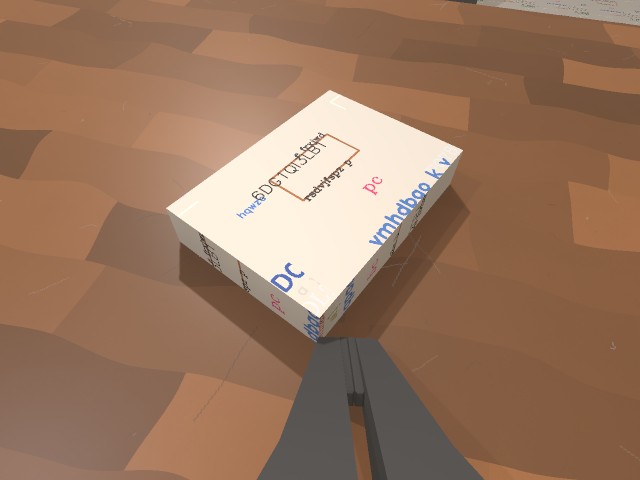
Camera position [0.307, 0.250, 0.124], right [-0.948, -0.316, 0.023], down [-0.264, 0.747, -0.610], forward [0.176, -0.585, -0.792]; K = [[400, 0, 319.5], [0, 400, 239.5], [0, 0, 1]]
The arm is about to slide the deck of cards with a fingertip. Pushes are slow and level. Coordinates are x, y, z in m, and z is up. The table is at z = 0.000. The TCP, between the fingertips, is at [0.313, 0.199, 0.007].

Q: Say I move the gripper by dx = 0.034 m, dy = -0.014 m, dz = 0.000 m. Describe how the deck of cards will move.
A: It slides, and turns clockwise by about 25° (seen from above).
